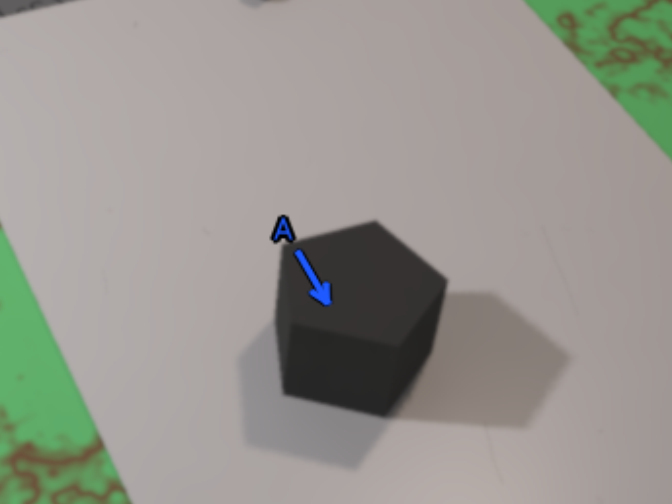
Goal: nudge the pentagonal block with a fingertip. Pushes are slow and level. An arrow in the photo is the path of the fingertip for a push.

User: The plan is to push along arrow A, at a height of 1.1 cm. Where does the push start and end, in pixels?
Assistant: From (298, 252) to (327, 302)

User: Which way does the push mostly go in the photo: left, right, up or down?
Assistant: down

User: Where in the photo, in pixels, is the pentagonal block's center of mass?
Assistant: (353, 318)

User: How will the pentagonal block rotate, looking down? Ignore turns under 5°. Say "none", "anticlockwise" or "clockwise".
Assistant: none
